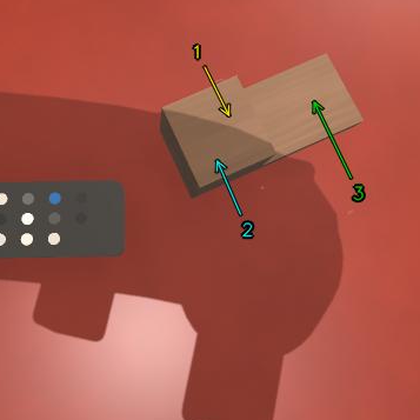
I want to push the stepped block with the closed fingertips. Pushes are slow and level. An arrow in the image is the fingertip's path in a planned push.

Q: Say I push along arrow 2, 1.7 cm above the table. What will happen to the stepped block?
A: It slides, and turns clockwise by about 20° (seen from above).
